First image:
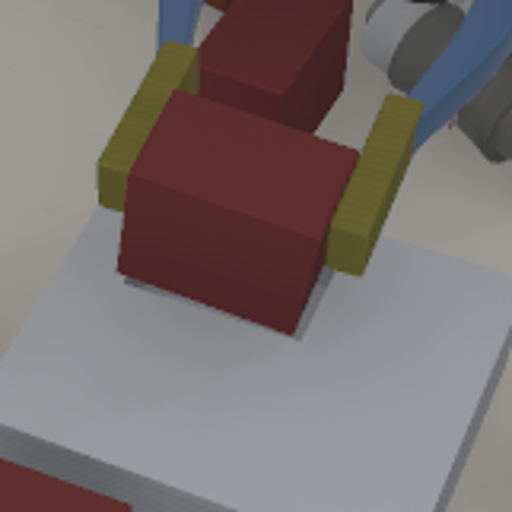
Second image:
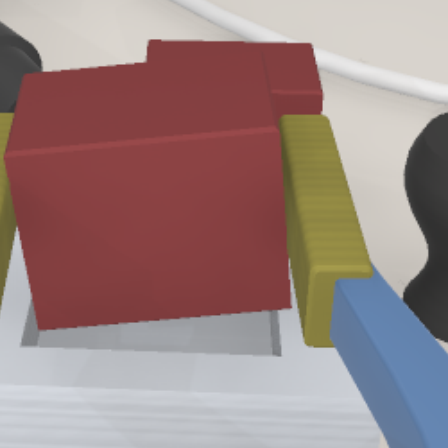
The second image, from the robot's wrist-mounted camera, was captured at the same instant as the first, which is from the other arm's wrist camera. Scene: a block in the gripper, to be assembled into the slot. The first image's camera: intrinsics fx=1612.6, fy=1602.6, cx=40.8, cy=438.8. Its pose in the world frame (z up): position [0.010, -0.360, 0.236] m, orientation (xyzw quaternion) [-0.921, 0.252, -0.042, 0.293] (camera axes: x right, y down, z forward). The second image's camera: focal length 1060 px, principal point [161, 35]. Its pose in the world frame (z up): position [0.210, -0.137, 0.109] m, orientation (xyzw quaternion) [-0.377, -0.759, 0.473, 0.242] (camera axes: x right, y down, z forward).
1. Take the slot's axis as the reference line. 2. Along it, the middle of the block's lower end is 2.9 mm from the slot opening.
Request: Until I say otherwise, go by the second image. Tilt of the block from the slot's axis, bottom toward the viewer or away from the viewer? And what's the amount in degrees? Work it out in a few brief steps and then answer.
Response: Bottom at [164, 271]
20 mm back along its center line: [147, 147]
If it were straight, that would be at [166, 146]
The difference has a component of 0.0 px toward the viewer
At about 4.11 px/mm, that's 0.0 / 4.11 = 0.0 mm
Its back end leans asin(0.0 / 20) = 0° that way
Answer: 0°
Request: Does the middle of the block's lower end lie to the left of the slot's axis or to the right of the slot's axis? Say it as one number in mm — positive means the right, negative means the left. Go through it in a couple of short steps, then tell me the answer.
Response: Bottom at [164, 271], slot at [154, 296]
Gap along the axis ≈ 2.9 mm
Pushed straight in, it lands at [164, 287]
Its miss has a component of 9.5 px to the right
Scale that way ≈ 7.26 px/mm
Offset = 9.5 / 7.26 = 1.3 mm
Answer: +1.3
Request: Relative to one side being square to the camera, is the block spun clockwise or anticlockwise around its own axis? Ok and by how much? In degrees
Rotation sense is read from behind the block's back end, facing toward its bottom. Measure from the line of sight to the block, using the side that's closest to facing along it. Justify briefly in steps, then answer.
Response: Across its bottom, its midline runs from [49, 281] to [279, 261]
Square to the camera, that would run from [49, 287] to [278, 255]
So it's rolled about 4° clockwise
Answer: Clockwise, 4°
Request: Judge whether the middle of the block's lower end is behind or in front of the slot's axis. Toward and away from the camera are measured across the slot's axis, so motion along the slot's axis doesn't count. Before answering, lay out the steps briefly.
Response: The second image: bottom at [164, 271], slot at [154, 296]
The first image: bottom at [223, 263], slot at [233, 268]
Let g be the gap along the axis, d the offset away from the second image's camera, and s the offset to the right in the second image
s ≈ 1.3 mm
In the second image it looks 3.3 mm out along the axis: 0.77 g + 0.64 d = 3.3
In the first image it looks 0.9 mm out along the axis: 0.65 g - 0.72 d + 0.24 s = 0.9
Solving: g = 2.8 mm, d = 1.7 mm
Answer: Behind
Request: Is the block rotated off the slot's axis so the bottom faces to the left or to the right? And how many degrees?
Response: Right, 7°
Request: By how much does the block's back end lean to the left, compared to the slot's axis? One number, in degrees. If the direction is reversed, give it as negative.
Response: +7
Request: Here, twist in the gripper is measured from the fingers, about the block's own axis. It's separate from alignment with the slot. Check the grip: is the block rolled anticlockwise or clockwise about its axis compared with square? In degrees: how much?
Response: 0°
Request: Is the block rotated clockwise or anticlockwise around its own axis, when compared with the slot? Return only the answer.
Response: Anticlockwise
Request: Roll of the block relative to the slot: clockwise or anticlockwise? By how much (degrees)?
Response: Anticlockwise, 3°
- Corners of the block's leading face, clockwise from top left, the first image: [160, 195], [326, 253], [290, 335], [119, 273]
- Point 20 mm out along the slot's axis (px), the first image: [236, 191]
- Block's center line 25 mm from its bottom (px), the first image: [243, 169]
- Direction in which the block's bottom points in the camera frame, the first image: [-0.04, 0.52, 0.85]
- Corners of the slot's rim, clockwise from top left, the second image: [43, 244], [273, 251], [281, 356], [19, 346]
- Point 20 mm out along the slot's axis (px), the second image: [155, 173]
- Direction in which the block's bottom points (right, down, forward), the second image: [0.11, 0.90, 0.43]
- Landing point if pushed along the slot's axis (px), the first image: [223, 273]
